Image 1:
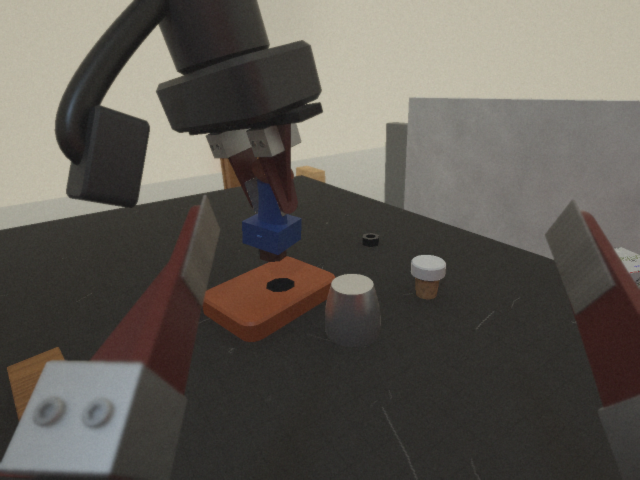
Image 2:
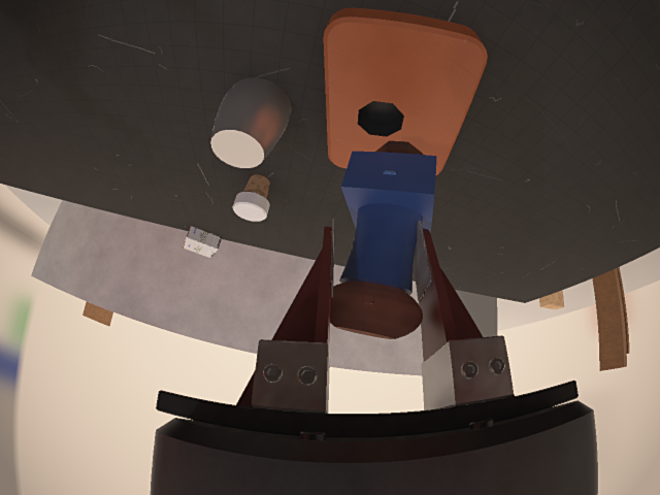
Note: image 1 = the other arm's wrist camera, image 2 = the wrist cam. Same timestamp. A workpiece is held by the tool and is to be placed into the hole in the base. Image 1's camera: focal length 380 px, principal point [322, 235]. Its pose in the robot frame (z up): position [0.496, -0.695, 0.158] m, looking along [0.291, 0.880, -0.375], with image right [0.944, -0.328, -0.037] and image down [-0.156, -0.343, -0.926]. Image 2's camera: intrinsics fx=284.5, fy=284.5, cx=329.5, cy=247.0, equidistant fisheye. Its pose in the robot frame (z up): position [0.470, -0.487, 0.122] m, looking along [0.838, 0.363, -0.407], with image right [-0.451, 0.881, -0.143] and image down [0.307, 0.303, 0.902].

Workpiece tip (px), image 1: [272, 255]
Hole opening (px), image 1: [280, 284]
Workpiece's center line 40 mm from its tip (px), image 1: [272, 207]
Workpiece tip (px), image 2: [400, 157]
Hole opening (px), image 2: [380, 119]
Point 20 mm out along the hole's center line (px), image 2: [379, 148]
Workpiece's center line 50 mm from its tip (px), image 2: [380, 263]
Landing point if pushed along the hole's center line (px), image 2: [399, 126]
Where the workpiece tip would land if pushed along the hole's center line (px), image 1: [274, 279]

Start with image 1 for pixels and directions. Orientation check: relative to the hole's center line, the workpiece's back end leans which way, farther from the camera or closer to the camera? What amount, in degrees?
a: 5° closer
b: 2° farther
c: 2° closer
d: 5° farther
a

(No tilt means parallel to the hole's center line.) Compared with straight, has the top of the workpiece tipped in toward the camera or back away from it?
It has tipped 5 degrees in toward the camera.

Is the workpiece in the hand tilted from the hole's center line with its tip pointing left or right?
Left

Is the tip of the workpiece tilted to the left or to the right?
The tip is tilted to the left.

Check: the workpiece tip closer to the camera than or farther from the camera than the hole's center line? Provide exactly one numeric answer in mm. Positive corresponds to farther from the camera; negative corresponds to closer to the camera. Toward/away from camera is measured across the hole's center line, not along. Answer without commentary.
8.9

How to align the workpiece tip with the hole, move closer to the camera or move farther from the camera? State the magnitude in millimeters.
Closer, 8.9 mm

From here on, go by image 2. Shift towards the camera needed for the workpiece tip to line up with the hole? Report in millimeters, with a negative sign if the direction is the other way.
3.6
